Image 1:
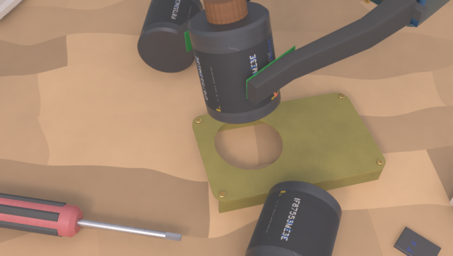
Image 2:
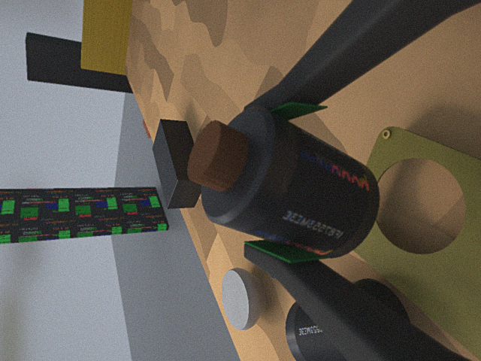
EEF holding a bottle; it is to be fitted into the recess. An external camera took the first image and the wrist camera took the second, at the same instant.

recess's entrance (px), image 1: (248, 142)
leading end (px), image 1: (244, 104)
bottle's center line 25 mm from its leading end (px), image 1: (237, 70)
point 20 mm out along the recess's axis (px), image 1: (251, 123)
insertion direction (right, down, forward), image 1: [-0.05, 0.66, 0.75]
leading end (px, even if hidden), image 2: (336, 208)
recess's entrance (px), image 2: (412, 205)
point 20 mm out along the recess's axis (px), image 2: (388, 207)
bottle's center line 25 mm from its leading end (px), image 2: (298, 191)
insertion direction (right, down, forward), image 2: [0.87, 0.00, 0.50]
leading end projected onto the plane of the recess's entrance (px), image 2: (396, 204)
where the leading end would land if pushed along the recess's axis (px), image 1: (239, 148)

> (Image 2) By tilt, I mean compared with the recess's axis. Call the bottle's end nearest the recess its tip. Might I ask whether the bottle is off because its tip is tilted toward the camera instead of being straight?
No

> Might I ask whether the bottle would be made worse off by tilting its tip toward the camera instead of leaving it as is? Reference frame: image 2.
No

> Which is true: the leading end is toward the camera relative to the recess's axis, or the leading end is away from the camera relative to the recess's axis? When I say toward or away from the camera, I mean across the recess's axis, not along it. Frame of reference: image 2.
away

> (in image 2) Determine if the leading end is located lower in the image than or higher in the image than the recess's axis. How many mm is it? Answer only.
1.1 mm higher

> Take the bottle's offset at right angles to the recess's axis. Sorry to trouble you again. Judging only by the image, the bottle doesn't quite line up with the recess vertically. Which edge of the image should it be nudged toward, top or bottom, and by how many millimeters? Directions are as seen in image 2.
Bottom, 1.1 mm

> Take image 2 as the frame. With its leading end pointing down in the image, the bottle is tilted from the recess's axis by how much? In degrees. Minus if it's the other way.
20

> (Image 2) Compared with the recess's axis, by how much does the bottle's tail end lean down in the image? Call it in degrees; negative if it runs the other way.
-20
